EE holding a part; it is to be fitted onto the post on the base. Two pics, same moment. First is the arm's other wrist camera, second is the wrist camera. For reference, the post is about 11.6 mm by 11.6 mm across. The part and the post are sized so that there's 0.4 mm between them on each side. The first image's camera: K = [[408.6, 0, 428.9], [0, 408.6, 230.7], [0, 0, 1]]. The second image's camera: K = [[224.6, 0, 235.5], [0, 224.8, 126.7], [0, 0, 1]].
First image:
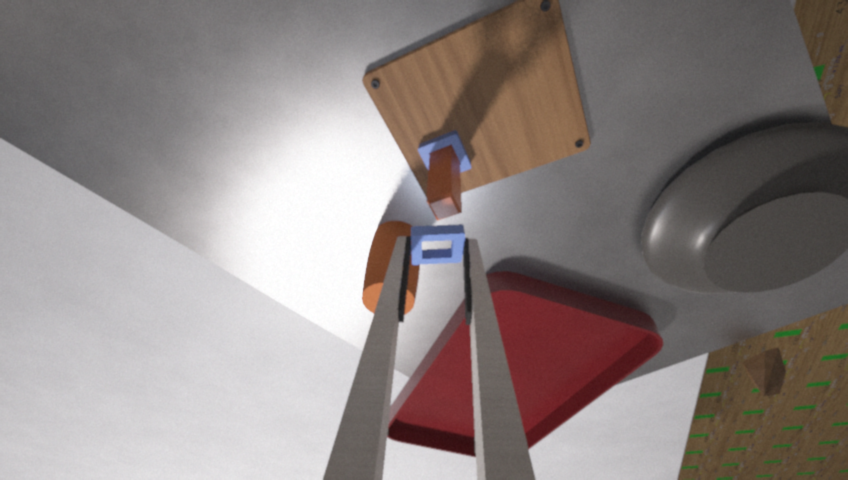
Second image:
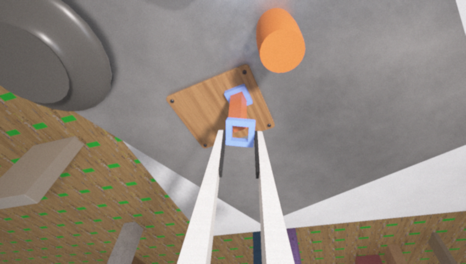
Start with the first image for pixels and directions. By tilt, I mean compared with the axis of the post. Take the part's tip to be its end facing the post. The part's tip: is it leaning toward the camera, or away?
toward

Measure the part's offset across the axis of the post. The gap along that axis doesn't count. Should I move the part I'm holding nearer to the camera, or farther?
I should move it nearer.

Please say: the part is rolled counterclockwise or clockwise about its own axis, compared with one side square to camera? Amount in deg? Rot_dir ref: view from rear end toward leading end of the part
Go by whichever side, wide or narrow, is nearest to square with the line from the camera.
clockwise, 5 degrees

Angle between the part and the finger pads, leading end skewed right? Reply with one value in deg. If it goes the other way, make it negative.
-6

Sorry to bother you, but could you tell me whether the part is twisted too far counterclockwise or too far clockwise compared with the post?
Clockwise
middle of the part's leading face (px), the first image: (436, 240)
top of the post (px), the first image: (444, 208)
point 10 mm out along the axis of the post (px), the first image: (444, 223)
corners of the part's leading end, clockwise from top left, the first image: (410, 225), (463, 223), (459, 253), (411, 255)
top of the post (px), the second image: (237, 126)
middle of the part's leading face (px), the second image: (240, 130)
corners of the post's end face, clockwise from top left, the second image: (229, 124), (240, 121), (244, 129), (234, 132)
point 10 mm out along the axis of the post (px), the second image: (236, 135)
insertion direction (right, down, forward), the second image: [0.04, -0.64, 0.76]
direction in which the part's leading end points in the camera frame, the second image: [0.14, -0.45, 0.88]
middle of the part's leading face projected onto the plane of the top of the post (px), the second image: (240, 120)
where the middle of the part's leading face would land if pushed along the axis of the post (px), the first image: (437, 220)

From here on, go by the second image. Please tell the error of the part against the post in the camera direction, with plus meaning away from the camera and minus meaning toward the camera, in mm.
-7 mm
